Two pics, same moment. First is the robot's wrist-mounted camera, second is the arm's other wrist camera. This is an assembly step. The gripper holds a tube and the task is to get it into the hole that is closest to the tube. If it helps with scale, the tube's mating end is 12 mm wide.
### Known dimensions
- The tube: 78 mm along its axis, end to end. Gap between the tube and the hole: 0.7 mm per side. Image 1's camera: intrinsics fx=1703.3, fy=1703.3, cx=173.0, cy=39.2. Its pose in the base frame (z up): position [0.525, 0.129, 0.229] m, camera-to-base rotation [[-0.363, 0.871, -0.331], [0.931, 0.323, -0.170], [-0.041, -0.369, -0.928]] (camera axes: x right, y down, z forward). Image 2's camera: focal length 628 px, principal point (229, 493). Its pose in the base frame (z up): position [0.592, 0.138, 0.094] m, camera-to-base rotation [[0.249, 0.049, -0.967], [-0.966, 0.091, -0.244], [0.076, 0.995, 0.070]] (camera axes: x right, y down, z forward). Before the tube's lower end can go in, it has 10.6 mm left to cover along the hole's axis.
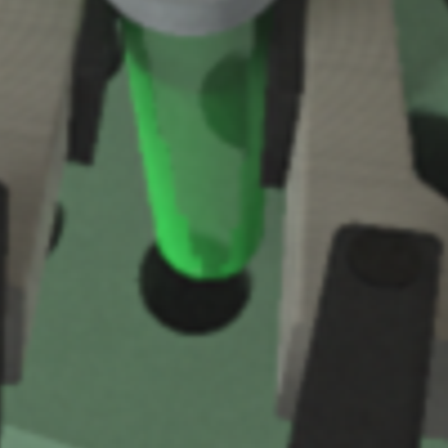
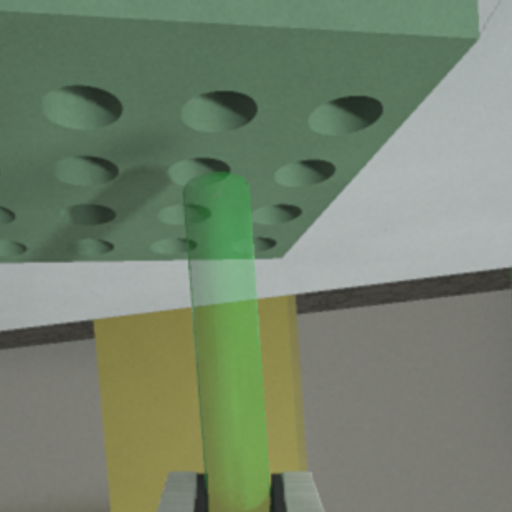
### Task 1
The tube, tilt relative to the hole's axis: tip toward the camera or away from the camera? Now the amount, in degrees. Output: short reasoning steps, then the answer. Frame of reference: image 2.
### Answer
If it were straight, the tube would be seen about 68° from end-on
It's seen about 69° from end-on
Its back end leans 69 - 68 = 1° away from the camera, so its tip points toward the camera
So: toward, 1°
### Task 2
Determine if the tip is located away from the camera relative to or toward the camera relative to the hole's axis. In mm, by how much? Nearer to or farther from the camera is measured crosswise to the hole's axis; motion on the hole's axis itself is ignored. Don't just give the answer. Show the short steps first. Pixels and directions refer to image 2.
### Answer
Image 2: tip at (215, 184), hole at (219, 112)
Image 1: tip at (210, 226), hole at (195, 278)
Let g be the gap along the axis, d the offset away from image 2's camera, and s the offset to the right in image 2
s ≈ -1.6 mm
In image 2 it looks 11.0 mm out along the axis: 0.89 g + 0.46 d = 11.0
In image 1 it looks 5.4 mm out along the axis: 0.24 g + 0.95 d + 0.21 s = 5.4
Solving: g = 10.6 mm, d = 3.4 mm
So: away, 3.4 mm
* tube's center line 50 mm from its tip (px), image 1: (199, 58)
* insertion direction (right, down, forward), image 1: [0.04, 0.37, 0.93]
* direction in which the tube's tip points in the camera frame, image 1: [0.04, 0.38, 0.92]
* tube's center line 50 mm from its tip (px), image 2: (235, 462)
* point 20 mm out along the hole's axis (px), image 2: (228, 230)
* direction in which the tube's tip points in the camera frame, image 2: [-0.07, -0.99, -0.08]
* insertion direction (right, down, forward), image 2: [-0.08, -0.99, -0.07]
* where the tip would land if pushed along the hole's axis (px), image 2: (210, 123)
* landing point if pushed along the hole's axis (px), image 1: (212, 251)
